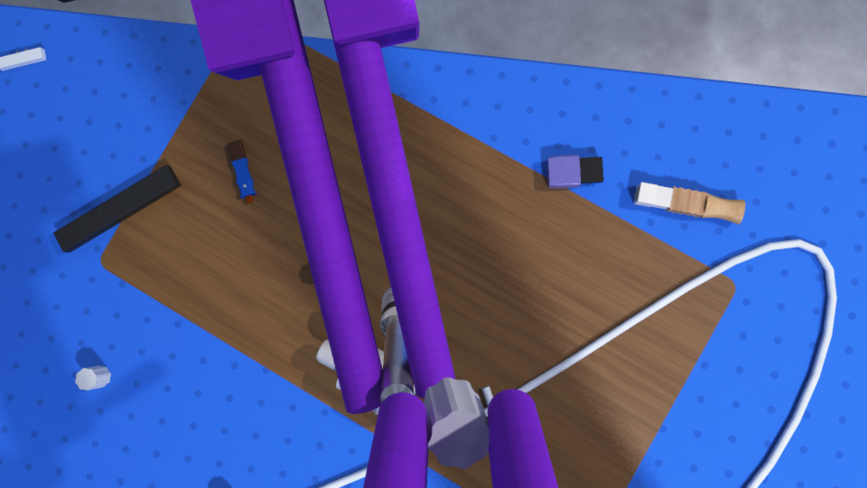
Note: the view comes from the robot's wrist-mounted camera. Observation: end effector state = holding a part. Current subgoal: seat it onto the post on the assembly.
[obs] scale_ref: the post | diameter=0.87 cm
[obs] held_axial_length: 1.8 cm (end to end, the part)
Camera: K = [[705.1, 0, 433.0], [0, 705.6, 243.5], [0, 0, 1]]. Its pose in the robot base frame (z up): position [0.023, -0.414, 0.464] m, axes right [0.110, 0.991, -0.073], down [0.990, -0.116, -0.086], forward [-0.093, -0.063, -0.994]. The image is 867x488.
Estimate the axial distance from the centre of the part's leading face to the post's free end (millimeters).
7 mm
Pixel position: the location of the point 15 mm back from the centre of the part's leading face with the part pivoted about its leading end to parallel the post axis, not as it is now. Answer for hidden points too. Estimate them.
[454, 433]
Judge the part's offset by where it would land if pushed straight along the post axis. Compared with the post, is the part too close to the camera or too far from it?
Too close
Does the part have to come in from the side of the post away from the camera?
No
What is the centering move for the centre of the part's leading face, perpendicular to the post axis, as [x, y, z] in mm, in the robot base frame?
[1.1, -13.6, 0.7]
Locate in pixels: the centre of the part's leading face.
[450, 403]
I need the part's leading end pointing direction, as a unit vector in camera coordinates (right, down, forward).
[-0.10, -0.23, 0.97]
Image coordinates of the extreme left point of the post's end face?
[388, 403]
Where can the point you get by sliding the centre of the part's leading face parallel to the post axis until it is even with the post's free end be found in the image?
[448, 392]
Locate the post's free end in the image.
[397, 402]
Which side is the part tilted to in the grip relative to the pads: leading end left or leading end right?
Left
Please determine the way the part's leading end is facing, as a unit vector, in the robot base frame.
[-0.33, -0.13, -0.94]
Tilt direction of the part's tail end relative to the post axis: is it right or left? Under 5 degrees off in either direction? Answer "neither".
neither
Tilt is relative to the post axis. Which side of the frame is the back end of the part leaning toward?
Right
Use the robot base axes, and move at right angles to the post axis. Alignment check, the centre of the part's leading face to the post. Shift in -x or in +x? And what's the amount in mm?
+x, 1 mm
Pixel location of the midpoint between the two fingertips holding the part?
[457, 431]
